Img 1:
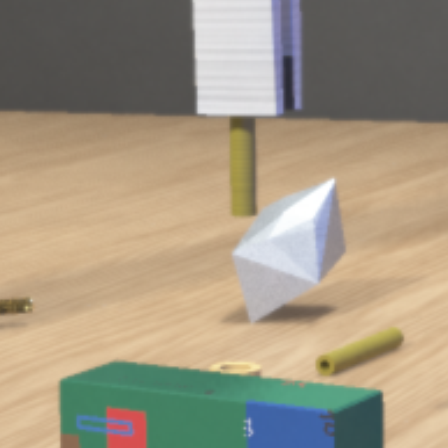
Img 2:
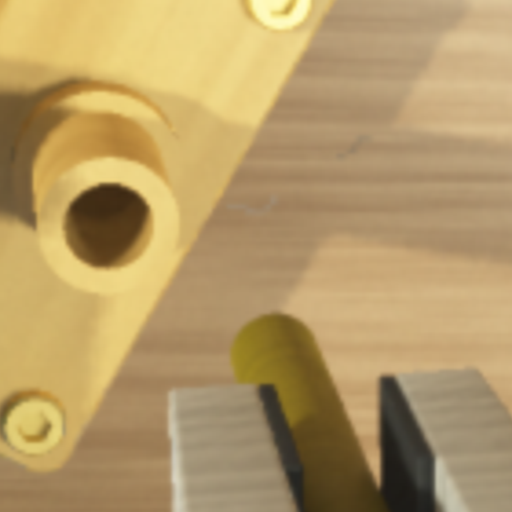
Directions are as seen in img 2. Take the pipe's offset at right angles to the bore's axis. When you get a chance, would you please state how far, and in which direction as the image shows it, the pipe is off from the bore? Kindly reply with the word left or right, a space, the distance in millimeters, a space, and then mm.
right 10.8 mm
